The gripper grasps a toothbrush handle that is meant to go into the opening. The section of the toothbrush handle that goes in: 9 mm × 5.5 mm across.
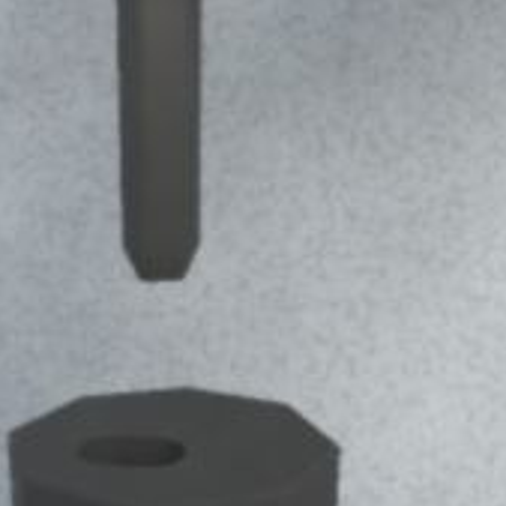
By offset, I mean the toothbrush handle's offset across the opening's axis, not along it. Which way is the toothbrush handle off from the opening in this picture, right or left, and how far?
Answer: Right, 3.6 mm
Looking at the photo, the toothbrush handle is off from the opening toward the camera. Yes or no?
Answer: No
